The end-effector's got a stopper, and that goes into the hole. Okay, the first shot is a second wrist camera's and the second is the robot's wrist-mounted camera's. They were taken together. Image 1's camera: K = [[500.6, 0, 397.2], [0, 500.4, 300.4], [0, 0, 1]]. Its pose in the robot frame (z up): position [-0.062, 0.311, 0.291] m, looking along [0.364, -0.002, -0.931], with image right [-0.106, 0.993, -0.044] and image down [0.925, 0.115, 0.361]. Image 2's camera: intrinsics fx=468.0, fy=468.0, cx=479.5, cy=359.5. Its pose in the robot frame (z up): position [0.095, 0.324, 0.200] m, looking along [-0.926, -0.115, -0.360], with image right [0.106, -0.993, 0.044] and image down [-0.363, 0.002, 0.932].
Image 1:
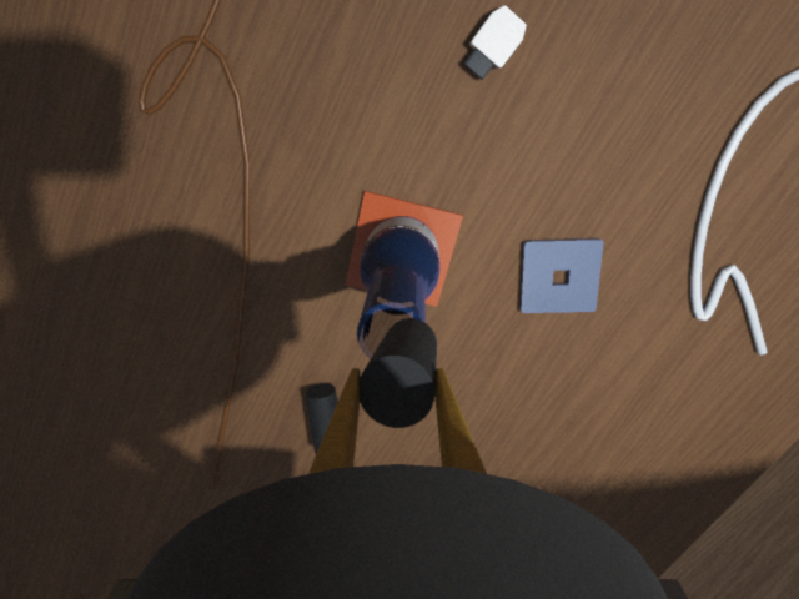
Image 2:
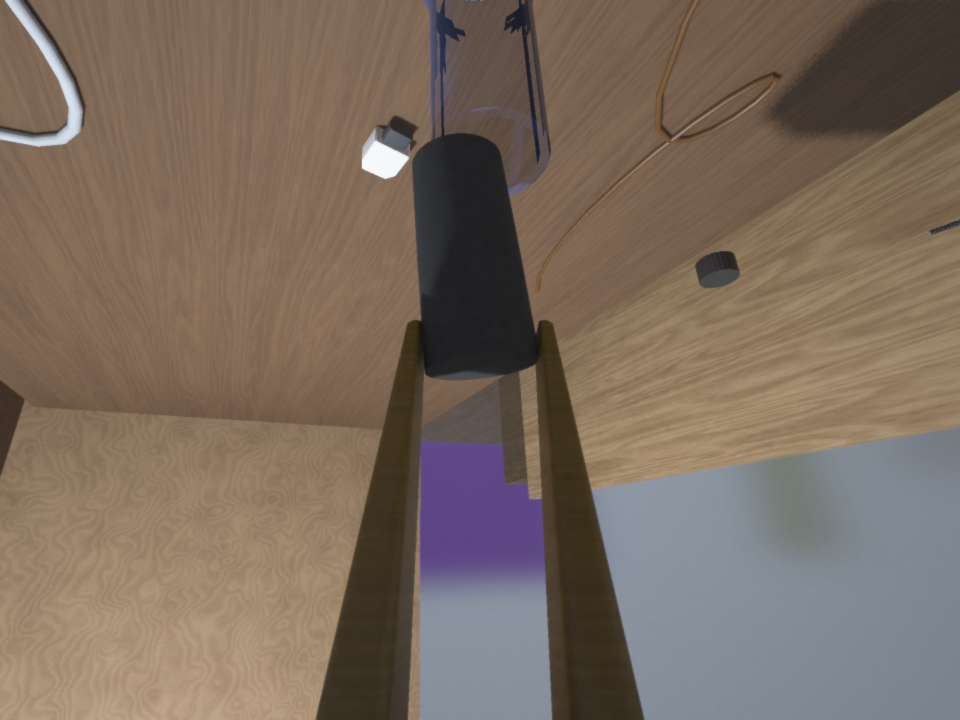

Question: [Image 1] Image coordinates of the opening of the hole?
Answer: (391, 335)

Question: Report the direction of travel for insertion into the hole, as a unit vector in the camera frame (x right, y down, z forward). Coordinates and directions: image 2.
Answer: [-0.04, -0.93, 0.36]

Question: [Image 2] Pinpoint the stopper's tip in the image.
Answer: (457, 165)

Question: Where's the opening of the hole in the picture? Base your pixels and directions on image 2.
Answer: (490, 158)

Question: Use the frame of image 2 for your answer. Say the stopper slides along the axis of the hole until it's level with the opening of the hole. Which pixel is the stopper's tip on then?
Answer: (456, 153)

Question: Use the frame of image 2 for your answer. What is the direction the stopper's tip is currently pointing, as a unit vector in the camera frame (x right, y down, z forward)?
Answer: [-0.12, -0.97, 0.23]

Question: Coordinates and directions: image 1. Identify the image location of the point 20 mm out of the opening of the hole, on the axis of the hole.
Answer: (387, 360)

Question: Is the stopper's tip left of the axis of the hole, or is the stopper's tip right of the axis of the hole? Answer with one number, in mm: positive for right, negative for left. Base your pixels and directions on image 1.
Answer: 7.5

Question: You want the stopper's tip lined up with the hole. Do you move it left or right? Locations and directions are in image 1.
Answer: Left

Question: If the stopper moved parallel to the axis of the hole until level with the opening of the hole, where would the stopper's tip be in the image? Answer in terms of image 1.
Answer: (411, 339)

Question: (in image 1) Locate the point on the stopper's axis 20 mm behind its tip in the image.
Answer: (405, 362)

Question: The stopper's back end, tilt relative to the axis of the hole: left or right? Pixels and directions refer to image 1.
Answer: Left

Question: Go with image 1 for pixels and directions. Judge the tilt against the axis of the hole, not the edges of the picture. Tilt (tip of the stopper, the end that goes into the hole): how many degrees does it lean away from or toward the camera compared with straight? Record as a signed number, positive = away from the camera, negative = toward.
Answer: 7°

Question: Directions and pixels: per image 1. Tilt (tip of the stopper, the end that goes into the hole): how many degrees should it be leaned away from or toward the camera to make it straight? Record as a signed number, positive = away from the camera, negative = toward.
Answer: -7°

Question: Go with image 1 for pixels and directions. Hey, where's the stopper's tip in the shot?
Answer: (410, 343)

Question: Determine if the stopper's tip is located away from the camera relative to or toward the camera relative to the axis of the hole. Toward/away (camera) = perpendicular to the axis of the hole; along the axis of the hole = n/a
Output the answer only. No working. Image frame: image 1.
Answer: Away

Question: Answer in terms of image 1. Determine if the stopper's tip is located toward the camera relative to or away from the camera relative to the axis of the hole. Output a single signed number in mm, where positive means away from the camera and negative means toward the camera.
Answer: 1.0

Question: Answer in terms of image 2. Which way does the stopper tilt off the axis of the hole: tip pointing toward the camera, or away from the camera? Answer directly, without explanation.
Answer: Toward
